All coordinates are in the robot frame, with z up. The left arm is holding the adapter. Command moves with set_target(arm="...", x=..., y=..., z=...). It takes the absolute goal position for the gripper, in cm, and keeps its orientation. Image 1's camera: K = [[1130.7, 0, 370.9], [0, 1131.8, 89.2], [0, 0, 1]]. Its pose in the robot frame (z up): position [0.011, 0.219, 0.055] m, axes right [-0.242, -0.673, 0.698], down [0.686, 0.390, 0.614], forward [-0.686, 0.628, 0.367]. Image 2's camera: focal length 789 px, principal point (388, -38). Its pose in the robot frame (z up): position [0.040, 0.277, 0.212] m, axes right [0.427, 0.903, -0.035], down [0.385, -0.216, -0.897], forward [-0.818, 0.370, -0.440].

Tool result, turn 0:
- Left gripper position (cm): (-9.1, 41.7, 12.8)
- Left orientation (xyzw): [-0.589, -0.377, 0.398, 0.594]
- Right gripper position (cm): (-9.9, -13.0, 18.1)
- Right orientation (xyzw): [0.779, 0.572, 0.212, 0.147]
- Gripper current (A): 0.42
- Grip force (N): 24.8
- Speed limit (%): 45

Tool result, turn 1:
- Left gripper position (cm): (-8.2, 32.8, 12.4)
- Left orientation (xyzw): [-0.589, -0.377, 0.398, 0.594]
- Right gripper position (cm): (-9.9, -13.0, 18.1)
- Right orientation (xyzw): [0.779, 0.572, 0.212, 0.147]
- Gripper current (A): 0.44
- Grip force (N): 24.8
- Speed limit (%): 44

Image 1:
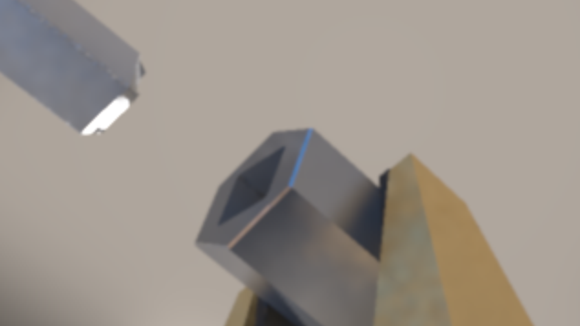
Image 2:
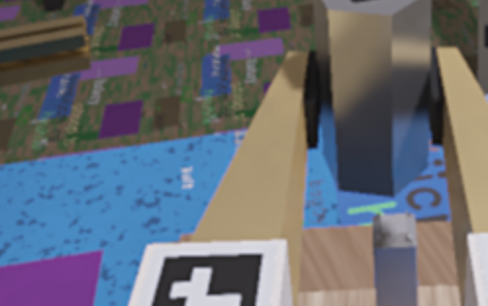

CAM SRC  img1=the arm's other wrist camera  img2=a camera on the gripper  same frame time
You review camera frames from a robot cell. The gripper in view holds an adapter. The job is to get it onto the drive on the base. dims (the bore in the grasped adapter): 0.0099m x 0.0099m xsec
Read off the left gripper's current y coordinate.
32.8 cm
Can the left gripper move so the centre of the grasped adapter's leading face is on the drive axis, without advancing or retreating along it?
set_target(arm="left", x=-8.3, y=33.2, z=12.4)
